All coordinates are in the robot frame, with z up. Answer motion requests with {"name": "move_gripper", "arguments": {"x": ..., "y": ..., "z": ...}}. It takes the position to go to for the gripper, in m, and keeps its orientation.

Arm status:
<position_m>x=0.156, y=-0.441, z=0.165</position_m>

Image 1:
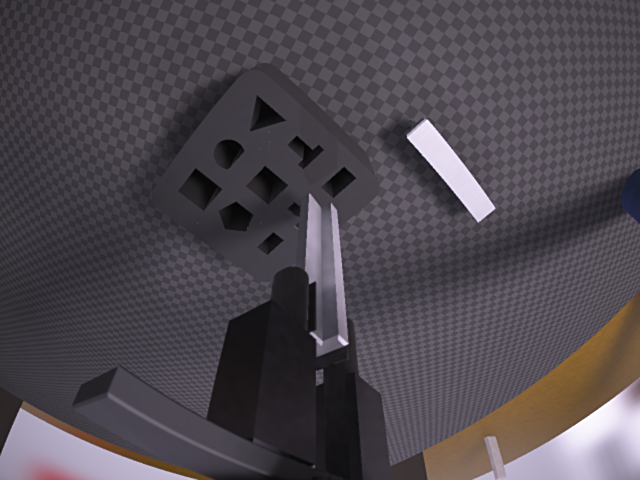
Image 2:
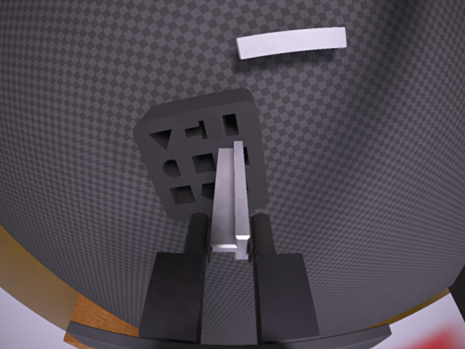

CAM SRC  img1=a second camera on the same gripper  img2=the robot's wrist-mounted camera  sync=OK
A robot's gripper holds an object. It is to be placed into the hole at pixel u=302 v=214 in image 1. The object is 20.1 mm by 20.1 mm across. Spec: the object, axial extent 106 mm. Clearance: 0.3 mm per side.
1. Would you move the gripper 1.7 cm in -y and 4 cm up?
{"name": "move_gripper", "arguments": {"x": 0.156, "y": -0.458, "z": 0.205}}
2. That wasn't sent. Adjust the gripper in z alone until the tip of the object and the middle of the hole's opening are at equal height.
{"name": "move_gripper", "arguments": {"x": 0.156, "y": -0.441, "z": 0.153}}
